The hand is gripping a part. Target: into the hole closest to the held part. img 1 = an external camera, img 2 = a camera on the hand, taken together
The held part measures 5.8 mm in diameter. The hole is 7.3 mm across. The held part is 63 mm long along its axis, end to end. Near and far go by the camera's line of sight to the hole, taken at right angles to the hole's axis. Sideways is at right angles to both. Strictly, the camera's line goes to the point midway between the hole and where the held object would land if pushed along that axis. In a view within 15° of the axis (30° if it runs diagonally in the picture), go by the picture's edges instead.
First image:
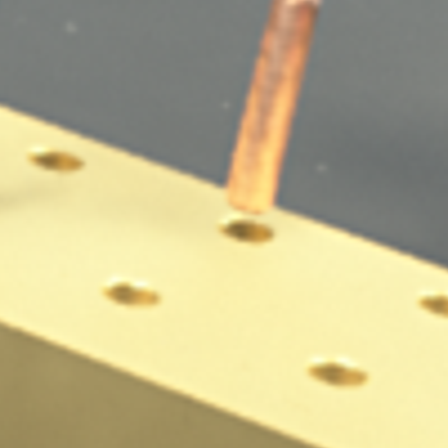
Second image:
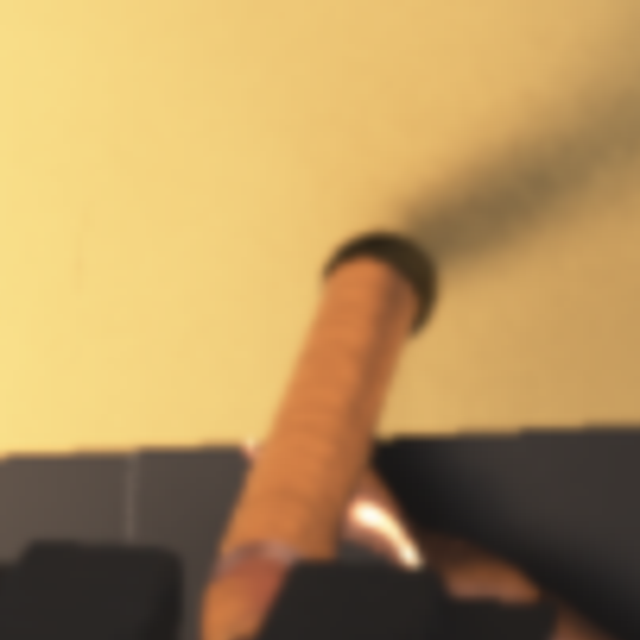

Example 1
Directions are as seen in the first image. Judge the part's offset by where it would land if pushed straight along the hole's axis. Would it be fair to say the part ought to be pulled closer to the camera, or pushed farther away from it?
pushed
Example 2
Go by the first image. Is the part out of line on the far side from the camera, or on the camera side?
On the camera side, 1 mm.
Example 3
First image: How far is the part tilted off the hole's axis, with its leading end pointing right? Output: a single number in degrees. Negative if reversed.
-3.7
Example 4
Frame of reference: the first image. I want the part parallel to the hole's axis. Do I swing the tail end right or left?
left
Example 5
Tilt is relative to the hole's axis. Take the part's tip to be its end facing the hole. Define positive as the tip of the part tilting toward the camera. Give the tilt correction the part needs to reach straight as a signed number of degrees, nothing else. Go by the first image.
-5.7
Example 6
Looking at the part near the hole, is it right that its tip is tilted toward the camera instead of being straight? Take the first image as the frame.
Yes
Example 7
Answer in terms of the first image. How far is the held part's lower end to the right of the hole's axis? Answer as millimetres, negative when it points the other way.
0
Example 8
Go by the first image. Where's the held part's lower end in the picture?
(246, 207)
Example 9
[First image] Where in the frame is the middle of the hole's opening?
(246, 230)
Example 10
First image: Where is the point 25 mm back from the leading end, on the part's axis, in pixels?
(292, 19)
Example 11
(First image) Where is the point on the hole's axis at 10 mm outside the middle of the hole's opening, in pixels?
(258, 158)
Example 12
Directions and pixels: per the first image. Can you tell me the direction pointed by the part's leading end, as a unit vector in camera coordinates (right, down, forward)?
[-0.21, 0.94, 0.26]
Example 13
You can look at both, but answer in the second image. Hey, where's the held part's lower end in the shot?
(370, 299)
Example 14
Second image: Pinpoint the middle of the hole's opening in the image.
(379, 289)
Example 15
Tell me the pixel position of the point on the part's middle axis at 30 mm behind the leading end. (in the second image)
(256, 617)
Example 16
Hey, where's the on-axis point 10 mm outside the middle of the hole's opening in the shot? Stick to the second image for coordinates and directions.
(348, 361)
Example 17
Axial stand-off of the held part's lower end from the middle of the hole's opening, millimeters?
3 mm
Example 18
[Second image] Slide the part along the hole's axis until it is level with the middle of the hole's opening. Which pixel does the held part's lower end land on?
(380, 275)
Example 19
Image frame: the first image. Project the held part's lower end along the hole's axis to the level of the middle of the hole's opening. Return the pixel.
(242, 232)
